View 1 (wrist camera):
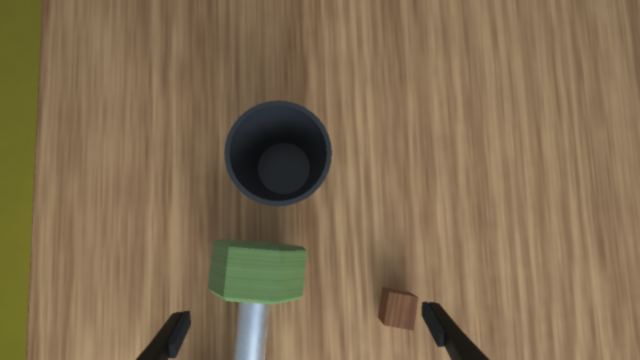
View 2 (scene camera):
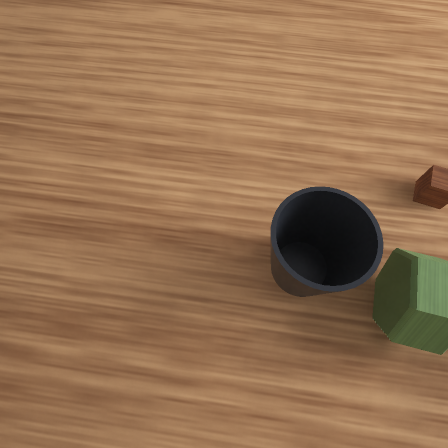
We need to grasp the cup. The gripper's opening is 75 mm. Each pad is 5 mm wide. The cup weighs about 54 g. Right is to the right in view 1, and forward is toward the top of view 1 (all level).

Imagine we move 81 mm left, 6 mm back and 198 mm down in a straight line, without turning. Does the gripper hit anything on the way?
Yes
